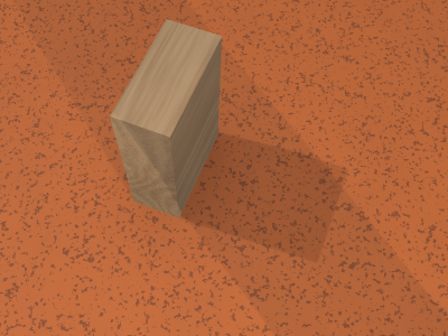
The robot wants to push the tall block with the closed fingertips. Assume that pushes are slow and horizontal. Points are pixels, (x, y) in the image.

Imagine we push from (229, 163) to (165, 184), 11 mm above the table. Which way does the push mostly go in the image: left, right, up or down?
left

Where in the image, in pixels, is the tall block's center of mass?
(173, 127)

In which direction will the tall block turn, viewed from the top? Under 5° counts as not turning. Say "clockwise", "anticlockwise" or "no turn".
clockwise
